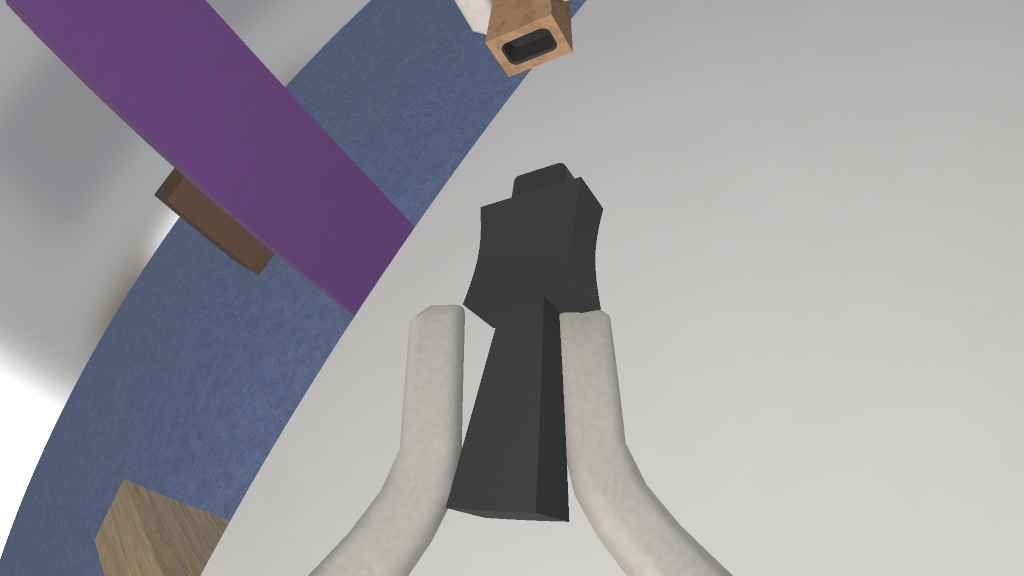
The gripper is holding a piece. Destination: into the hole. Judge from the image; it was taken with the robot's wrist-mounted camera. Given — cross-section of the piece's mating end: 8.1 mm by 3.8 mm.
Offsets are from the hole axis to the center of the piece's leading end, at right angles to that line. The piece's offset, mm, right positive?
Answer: 3.0 mm
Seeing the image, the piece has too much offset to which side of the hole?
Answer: The right
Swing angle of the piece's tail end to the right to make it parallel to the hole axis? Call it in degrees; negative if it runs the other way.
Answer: 3
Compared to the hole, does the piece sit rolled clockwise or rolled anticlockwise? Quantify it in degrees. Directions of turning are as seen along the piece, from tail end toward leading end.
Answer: Anticlockwise, 2°
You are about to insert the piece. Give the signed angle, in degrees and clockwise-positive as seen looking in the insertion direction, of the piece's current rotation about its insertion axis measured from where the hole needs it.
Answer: -2°
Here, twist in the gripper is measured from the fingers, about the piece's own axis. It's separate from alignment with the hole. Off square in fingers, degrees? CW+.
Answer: -31°
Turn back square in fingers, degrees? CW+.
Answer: +31°
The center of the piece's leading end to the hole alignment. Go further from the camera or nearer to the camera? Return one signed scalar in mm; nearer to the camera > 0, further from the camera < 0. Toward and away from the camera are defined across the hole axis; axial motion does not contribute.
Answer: 2.5
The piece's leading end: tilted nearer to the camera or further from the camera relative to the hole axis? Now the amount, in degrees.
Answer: Nearer, 2°
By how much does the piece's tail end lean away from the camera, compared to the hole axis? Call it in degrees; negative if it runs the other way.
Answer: 2
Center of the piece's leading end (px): (544,177)
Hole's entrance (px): (529,46)
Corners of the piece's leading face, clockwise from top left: (513,177), (562,161), (574,178), (526,192)
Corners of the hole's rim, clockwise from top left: (501,47), (545,28), (556,47), (513,64)
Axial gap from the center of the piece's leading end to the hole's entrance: 30.1 mm
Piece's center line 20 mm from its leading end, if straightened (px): (541,301)
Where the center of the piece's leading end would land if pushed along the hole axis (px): (545,58)
